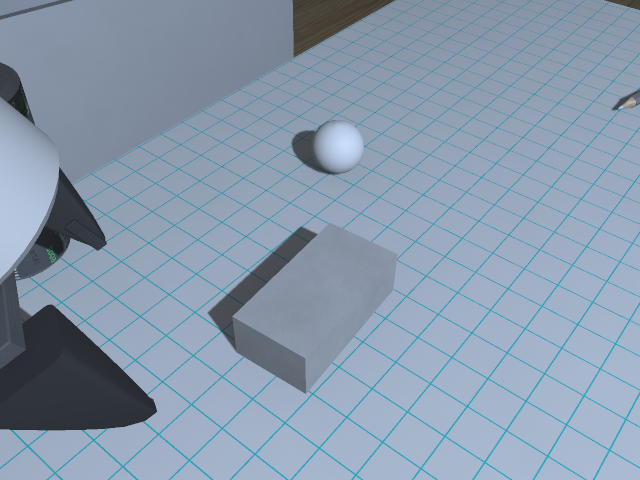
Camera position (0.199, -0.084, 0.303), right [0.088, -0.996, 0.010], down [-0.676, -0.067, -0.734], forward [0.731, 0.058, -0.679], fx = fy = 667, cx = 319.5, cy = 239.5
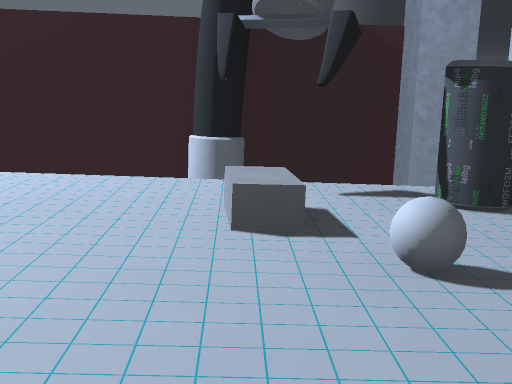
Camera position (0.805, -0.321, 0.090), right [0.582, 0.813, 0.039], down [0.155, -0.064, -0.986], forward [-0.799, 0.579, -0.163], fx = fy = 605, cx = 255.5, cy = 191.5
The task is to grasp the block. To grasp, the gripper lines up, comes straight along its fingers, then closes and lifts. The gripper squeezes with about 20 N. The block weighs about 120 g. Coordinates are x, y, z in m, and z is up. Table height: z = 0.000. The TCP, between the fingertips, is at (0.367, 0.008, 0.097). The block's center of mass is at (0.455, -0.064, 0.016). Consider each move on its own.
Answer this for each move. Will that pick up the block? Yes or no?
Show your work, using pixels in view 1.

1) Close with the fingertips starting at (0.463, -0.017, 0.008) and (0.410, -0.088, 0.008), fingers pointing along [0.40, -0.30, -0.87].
Open fingertips: (241, 296) and (356, 378)
Their height above the table: 0.008 m
Way in: clear.
The fingers overlap it by 0.028 m from their tips.
Width at the pads: 0.049 m
Once gripped, the pads press on it about 5° from head-on.
Weight: about 120 g
Center of mass: (318, 302)
The pads can hold that.
Answer: Yes

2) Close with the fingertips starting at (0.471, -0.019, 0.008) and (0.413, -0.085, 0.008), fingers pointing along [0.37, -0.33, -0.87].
Open fingertips: (247, 286) and (350, 373)
Their height above the table: 0.008 m
Way in: clear.
The fingers overlap it by 0.028 m from their tips.
Width at the pads: 0.050 m
Once gripped, the pads press on it about 10° from head-on.
Weight: about 120 g
Center of mass: (318, 302)
The pads can hold that.
Answer: Yes

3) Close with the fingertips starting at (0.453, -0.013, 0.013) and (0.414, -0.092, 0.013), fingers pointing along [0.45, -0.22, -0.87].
Open fingertips: (232, 301) and (365, 366)
Their height above the table: 0.013 m
Way in: clear.
The fingers overlap it by 0.022 m from their tips.
Width at the pads: 0.048 m
Once gripped, the pads press on it head-on.
Weight: about 120 g
Center of mass: (318, 302)
The pads can hold that.
Answer: Yes

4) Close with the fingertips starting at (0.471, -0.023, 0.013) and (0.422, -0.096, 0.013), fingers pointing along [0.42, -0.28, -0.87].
Open fingertips: (253, 280) and (373, 355)
Their height above the table: 0.013 m
Way in: clear.
The fingers overlap it by 0.022 m from their tips.
Width at the pads: 0.048 m
Once gripped, the pads press on it head-on.
Weight: about 120 g
Center of mass: (318, 302)
The pads can hold that.
Answer: Yes

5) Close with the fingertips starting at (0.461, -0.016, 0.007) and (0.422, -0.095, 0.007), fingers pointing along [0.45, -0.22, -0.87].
Open fingertips: (239, 299) and (369, 362)
Their height above the table: 0.007 m
Way in: clear.
The fingers overlap it by 0.029 m from their tips.
Width at the pads: 0.048 m
Once gripped, the pads press on it head-on.
Weight: about 120 g
Center of mass: (318, 302)
The pads can hold that.
Answer: Yes

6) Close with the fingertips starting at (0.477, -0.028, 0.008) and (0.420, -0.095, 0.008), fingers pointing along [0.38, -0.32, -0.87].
Open fingertips: (263, 280) and (371, 364)
Their height above the table: 0.008 m
Way in: clear.
The fingers overlap it by 0.029 m from their tips.
Width at the pads: 0.050 m
Once gripped, the pads press on it about 10° from head-on.
Weight: about 120 g
Center of mass: (318, 302)
The pads can hold that.
Answer: Yes
